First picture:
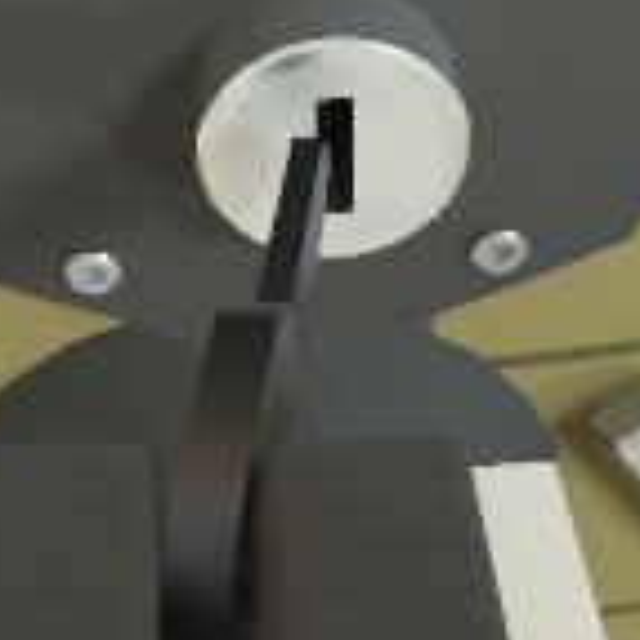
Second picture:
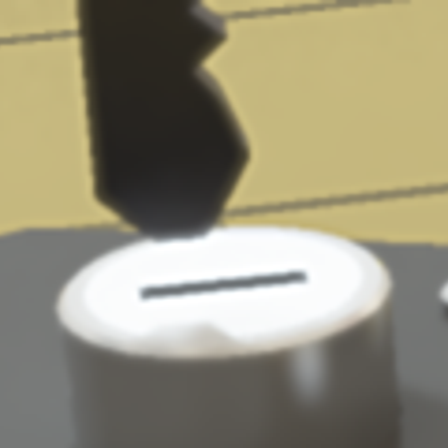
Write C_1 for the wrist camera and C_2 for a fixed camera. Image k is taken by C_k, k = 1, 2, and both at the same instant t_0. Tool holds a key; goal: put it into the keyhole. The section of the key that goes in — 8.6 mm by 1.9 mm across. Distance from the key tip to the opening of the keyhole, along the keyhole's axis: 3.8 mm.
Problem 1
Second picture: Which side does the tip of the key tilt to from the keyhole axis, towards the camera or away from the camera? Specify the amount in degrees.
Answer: away, 10 deg

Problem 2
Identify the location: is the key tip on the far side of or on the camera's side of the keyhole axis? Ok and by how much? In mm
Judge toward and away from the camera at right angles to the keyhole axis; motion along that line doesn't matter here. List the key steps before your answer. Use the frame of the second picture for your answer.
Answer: The second picture: tip at [180, 233], keyhole at [223, 285]
The first picture: tip at [313, 166], keyhole at [334, 156]
Let g be the gap along the axis, d the offset away from the second picture's camera, and s the offset to the right in the second picture
s ≈ -2.0 mm
In the second picture it looks 2.9 mm out along the axis: 0.93 g + 0.36 d = 2.9
In the first picture it looks -1.4 mm across the axis (right is positive): 0.99 d - 0.14 s = -1.4
Solving: g = 3.8 mm, d = -1.7 mm
Final answer: camera's side, 1.7 mm
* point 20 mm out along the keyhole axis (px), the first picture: [361, 365]
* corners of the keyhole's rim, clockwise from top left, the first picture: [314, 99], [353, 97], [354, 211], [316, 213]
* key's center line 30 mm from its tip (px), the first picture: [236, 530]
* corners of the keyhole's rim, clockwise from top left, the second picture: [135, 286], [307, 268], [311, 285], [138, 303]
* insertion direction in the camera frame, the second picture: [0.05, 0.86, 0.51]
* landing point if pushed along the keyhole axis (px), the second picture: [187, 300]
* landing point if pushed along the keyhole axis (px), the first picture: [309, 132]

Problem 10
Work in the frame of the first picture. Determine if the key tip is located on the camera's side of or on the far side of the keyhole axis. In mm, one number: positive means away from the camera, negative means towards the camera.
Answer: -2.2
